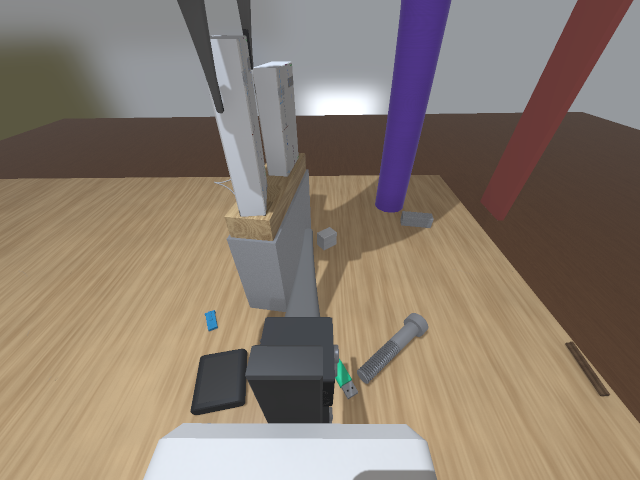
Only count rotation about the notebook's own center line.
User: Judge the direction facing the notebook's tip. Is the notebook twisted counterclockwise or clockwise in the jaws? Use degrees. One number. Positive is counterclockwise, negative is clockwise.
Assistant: -16
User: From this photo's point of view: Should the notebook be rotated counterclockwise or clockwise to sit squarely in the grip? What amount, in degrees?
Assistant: 16° clockwise
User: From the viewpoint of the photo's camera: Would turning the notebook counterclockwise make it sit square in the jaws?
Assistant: No
